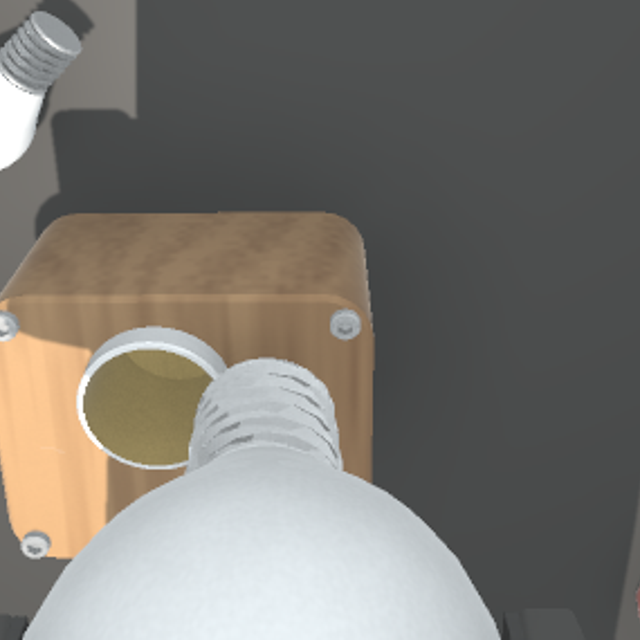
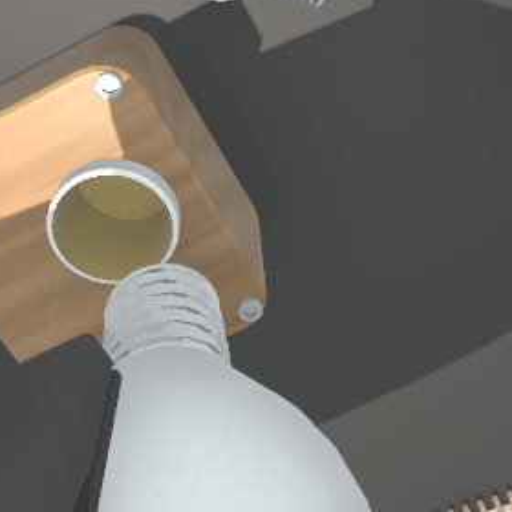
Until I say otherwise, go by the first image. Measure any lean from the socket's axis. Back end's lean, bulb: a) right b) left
a
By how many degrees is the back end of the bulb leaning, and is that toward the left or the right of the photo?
2°, toward the right.
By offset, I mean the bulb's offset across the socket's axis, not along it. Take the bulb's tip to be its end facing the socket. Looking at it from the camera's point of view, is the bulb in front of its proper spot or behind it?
front
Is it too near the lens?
Yes
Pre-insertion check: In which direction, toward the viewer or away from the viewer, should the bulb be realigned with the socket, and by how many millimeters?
Away from the viewer, 5 mm
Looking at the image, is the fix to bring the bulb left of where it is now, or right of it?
The fix is to bring it left.
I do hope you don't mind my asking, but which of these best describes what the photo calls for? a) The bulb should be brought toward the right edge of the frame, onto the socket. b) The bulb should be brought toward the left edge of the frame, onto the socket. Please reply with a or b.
b
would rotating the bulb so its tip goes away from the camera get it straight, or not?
no
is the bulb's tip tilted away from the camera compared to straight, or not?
yes
